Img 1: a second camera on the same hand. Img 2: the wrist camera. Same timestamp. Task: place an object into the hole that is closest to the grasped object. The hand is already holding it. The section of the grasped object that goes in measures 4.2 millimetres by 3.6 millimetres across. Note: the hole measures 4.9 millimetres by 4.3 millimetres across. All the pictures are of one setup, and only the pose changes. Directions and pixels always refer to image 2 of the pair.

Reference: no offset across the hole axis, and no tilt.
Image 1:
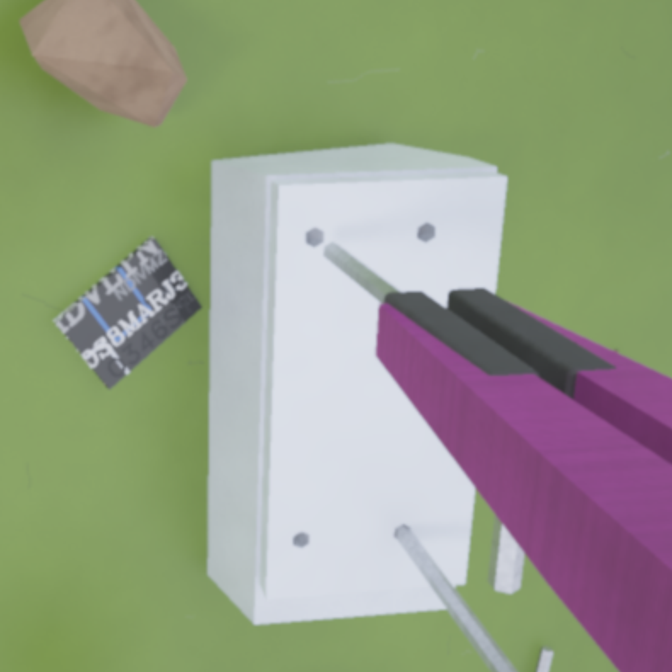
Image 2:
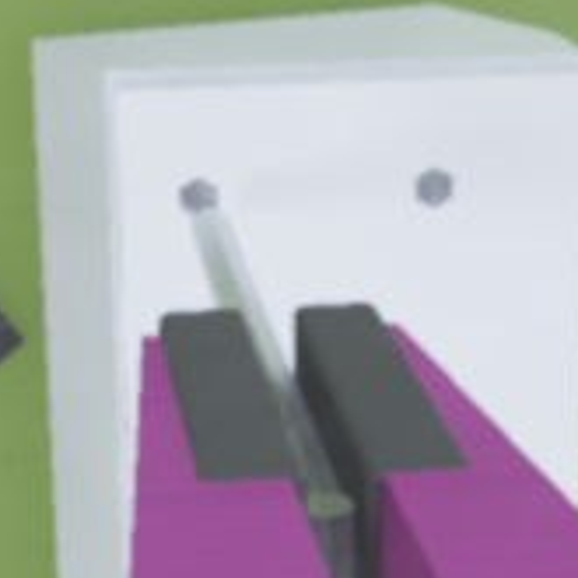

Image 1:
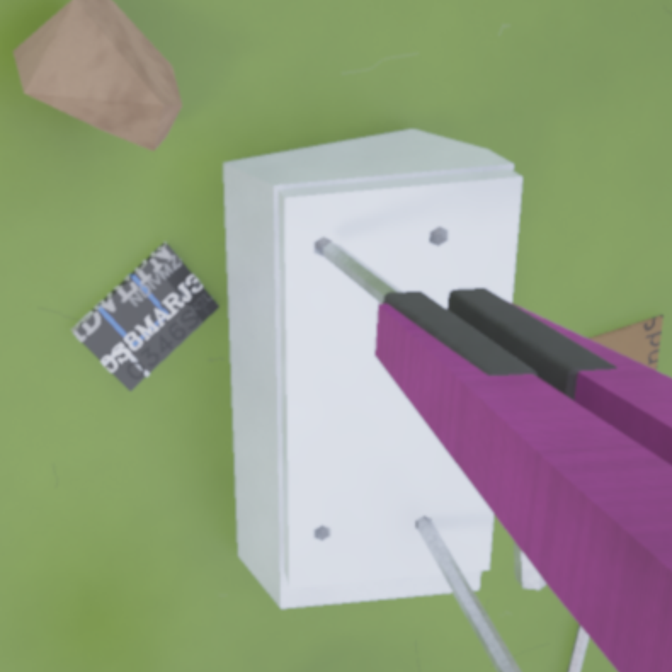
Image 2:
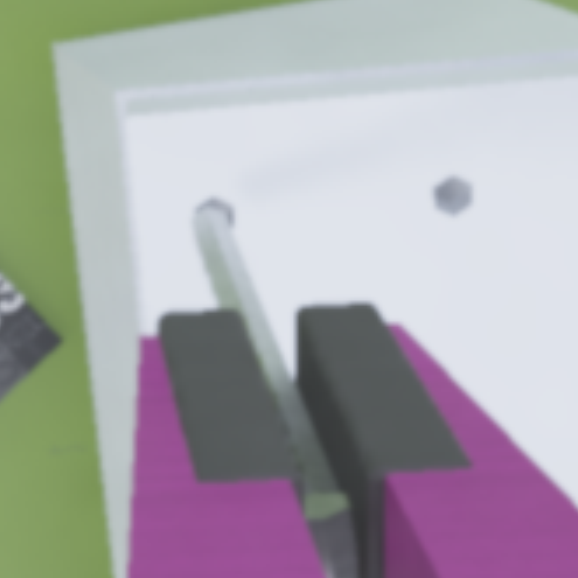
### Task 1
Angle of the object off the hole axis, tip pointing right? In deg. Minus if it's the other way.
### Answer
-4
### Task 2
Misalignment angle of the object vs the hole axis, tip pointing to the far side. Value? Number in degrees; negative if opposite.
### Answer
5
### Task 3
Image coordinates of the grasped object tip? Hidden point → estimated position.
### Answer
[208, 225]
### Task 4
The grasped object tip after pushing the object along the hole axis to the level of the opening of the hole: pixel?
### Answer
[205, 194]
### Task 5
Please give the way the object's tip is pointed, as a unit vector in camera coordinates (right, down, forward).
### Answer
[-0.10, -0.29, 0.95]

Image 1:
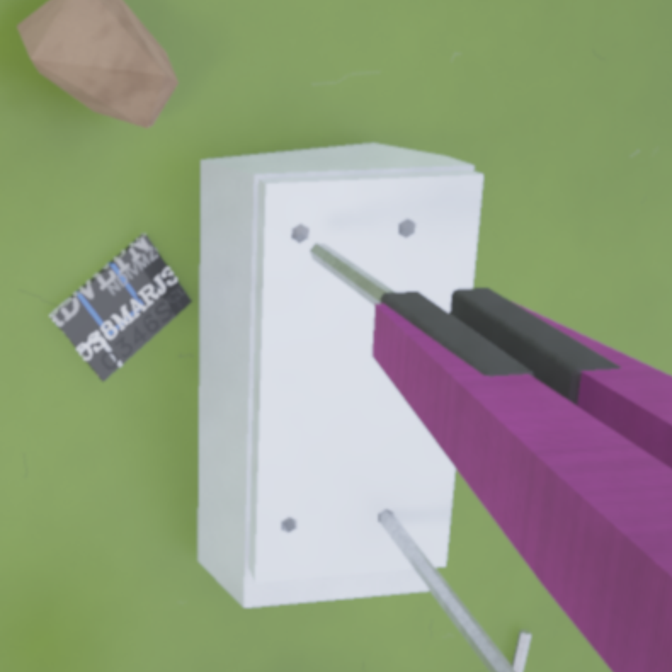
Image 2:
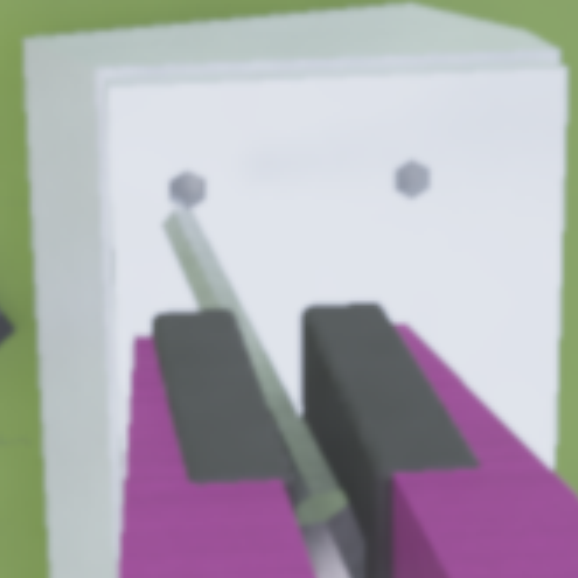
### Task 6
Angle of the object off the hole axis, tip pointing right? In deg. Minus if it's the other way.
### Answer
-1
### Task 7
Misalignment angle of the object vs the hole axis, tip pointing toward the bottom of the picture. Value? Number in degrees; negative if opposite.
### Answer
0
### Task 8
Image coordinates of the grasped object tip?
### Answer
[180, 226]
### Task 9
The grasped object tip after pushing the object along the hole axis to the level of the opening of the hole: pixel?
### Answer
[162, 179]
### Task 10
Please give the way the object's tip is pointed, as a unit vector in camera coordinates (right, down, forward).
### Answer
[-0.14, -0.29, 0.95]
